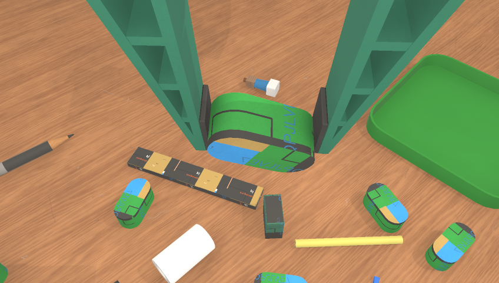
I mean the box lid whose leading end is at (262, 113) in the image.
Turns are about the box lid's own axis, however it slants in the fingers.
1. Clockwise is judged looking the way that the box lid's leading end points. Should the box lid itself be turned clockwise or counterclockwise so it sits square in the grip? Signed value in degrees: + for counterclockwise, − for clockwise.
24.9
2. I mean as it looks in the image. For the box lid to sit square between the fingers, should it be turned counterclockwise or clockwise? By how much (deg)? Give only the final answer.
counterclockwise, 24.9 deg
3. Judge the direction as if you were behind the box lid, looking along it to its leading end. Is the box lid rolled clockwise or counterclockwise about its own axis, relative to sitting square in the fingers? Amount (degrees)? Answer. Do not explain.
clockwise, 24.9 deg
